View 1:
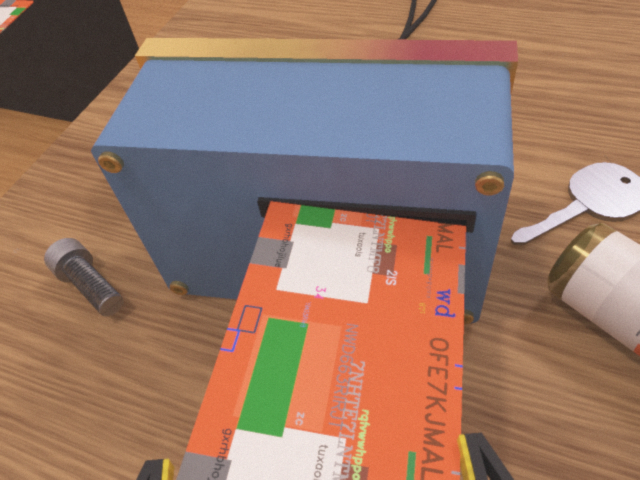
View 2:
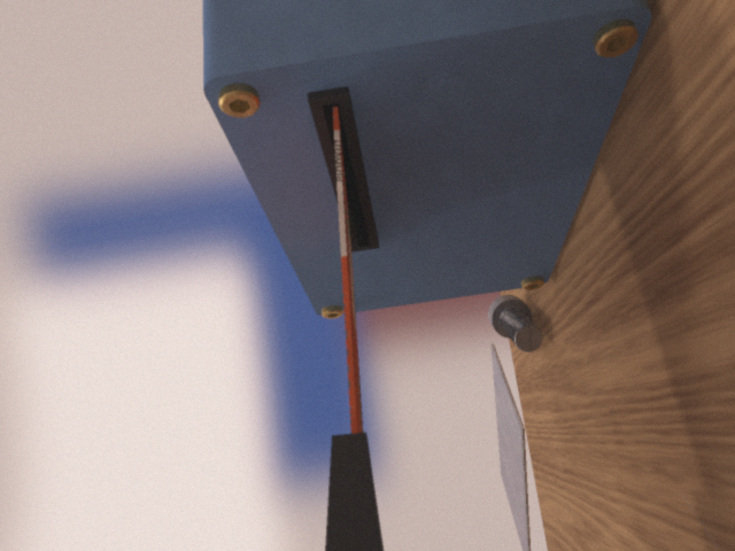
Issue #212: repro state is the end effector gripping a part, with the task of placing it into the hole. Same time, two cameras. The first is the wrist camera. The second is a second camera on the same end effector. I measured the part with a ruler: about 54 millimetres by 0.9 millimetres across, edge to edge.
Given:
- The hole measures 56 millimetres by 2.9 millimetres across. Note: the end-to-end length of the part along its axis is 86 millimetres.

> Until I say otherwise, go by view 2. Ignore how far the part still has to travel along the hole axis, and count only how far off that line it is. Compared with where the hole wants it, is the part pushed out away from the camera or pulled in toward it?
Pulled in

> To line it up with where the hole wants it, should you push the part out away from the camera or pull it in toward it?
Push out

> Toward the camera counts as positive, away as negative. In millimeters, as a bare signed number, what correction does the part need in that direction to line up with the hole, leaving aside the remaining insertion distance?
-0.9

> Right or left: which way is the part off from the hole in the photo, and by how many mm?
Left, 1.5 mm

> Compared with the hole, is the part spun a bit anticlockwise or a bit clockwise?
clockwise

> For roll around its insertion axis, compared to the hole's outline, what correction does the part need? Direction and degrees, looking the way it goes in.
Counterclockwise 5°

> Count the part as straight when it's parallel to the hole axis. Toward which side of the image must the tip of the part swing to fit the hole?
Left

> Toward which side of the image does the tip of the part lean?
Right

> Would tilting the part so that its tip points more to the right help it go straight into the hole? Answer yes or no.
no
